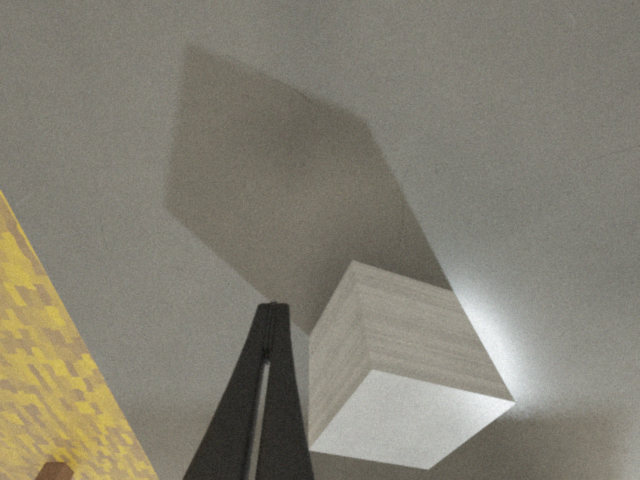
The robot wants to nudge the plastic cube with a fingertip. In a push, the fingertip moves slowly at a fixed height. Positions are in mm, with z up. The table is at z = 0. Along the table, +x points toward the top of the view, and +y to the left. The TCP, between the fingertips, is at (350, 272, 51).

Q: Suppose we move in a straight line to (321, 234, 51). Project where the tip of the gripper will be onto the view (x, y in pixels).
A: (394, 370)

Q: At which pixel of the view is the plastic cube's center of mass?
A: (389, 362)

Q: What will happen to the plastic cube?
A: It slides, and turns clockwise by about 15° (seen from above).
